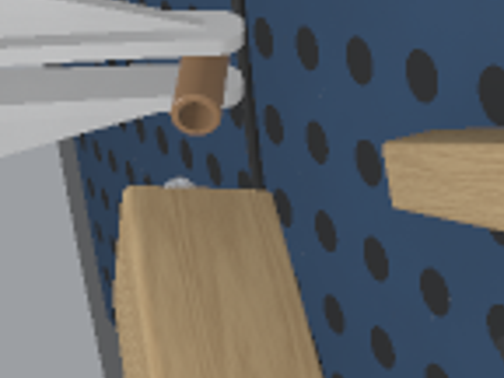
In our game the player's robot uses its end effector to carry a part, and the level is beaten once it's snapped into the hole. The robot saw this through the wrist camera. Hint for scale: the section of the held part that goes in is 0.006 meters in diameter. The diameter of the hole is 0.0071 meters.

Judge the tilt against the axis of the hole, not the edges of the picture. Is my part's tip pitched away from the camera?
Yes.
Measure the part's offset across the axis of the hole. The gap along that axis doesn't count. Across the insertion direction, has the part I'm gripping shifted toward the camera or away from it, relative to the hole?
It has shifted toward the camera.
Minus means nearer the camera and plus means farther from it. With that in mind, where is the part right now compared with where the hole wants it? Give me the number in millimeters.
-4.7 mm
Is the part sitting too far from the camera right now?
No
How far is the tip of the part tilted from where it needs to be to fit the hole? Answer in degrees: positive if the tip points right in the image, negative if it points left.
-11°
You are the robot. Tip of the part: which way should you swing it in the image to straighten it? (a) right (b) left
a
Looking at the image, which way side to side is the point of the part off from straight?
Left
